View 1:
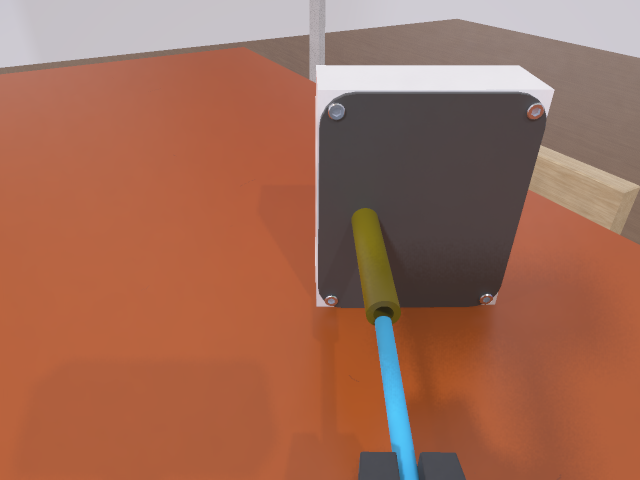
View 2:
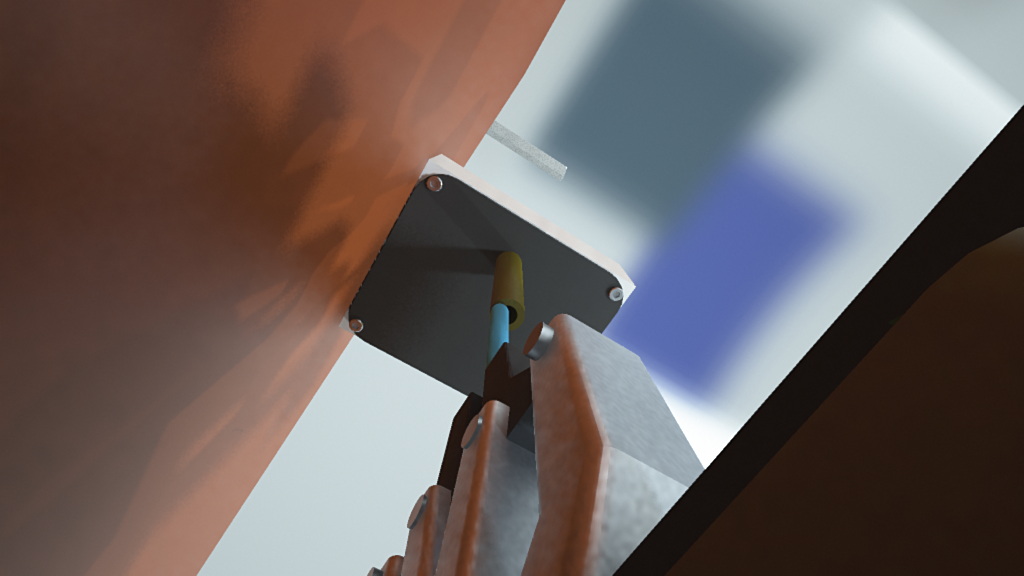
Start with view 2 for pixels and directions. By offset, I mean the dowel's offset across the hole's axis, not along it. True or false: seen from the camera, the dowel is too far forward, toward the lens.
True

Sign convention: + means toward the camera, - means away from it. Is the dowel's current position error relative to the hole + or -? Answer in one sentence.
The error is +.

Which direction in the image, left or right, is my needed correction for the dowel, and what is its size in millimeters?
Right, 2.1 mm

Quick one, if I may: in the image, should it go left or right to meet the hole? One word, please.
right
